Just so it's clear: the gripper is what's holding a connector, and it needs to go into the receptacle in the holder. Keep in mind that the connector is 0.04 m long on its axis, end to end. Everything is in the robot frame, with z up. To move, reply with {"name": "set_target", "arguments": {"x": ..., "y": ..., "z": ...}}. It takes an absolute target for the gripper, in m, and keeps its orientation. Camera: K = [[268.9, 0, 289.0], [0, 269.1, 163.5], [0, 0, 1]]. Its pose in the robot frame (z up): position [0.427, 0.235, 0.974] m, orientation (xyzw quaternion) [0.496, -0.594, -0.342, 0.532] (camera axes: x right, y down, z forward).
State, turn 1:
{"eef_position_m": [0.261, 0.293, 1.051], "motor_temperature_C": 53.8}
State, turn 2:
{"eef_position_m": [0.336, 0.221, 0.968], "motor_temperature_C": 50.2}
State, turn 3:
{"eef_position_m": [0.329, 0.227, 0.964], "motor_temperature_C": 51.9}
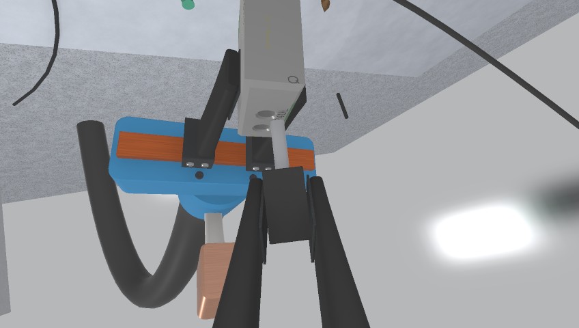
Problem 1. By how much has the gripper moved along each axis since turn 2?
[-0.007, 0.006, -0.004]
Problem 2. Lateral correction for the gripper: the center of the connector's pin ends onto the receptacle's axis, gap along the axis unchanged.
{"name": "set_target", "arguments": {"x": 0.329, "y": 0.232, "z": 0.963}}
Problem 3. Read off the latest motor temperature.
51.9 C
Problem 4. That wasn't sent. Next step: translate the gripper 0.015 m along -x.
{"name": "set_target", "arguments": {"x": 0.314, "y": 0.227, "z": 0.964}}
